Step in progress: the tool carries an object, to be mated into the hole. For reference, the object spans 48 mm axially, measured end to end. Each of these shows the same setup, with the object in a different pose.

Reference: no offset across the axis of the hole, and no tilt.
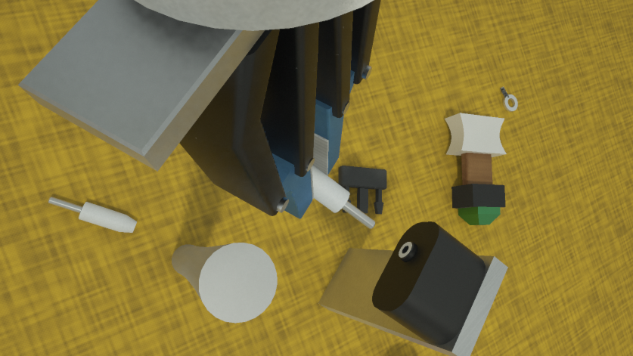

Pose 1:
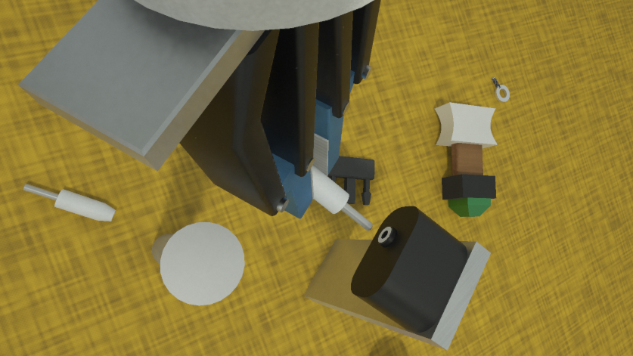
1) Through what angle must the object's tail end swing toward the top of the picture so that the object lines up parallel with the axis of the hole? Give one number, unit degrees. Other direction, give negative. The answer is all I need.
-2
